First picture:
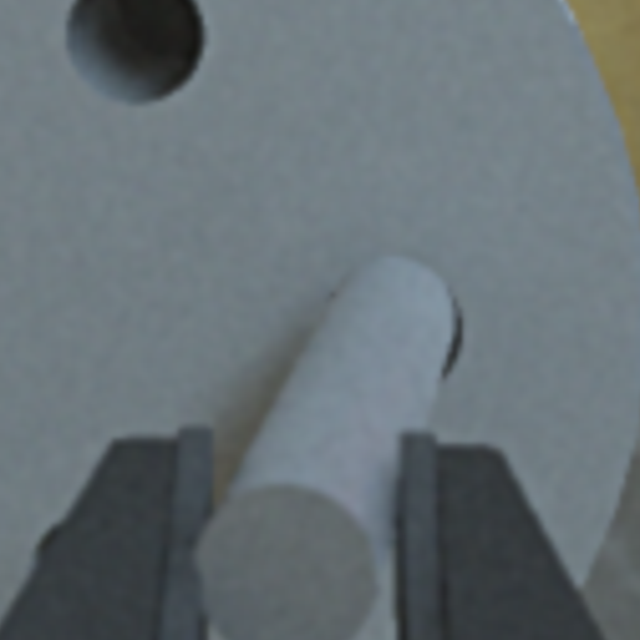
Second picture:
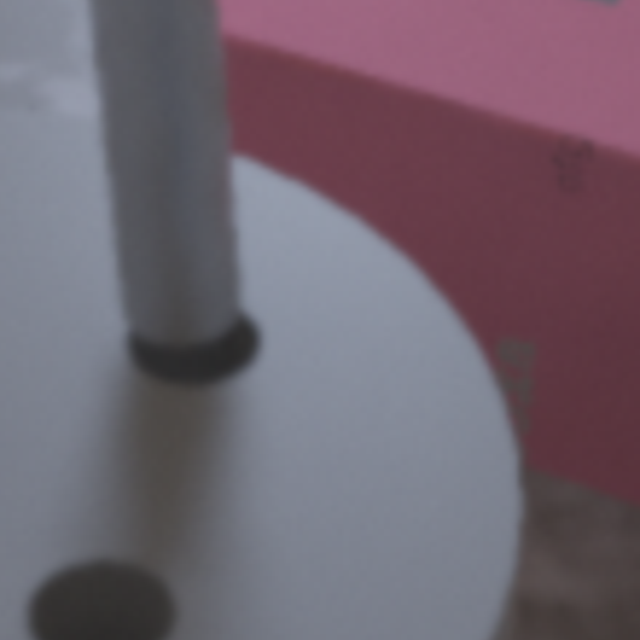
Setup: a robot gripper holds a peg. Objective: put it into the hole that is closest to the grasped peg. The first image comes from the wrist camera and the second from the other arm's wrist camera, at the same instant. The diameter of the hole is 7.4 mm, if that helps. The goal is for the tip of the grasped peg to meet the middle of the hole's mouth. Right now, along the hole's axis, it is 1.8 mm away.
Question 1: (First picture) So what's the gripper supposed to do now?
Tilt the peg's tail end 4° right, pivoting on its tip. Move the peg 1.1 mm down in the image. Then push it straight in.
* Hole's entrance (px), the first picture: [392, 331]
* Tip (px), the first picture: [392, 318]
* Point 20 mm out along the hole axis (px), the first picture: [381, 426]
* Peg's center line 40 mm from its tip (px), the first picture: [298, 543]
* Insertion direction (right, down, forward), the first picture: [0.04, -0.04, 1.00]
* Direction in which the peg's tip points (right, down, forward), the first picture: [0.11, -0.04, 0.99]
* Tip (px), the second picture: [181, 303]
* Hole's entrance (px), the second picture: [193, 340]
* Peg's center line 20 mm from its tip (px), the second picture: [153, 5]
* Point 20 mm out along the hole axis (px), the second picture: [187, 36]
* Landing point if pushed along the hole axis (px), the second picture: [182, 330]
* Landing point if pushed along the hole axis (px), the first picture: [392, 311]

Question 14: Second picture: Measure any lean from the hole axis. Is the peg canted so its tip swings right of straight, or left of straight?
Right

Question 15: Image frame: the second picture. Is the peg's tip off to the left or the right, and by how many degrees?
The right, 3°
